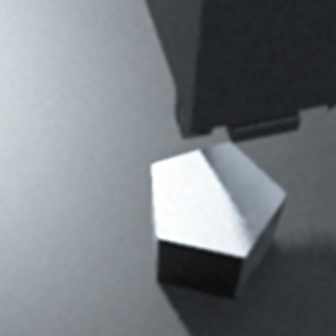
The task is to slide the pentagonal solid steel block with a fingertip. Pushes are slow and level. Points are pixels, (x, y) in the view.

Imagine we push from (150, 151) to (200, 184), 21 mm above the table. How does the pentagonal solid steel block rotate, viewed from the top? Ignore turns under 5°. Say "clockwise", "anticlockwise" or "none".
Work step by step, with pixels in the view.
In the view, it goes mostly right.
The center of mass is at (210, 222). Projected to the push's height, it's at (211, 216).
The push's line passes above the center of mass.
Pushing right, above the center of mass, turns it clockwise.
Answer: clockwise
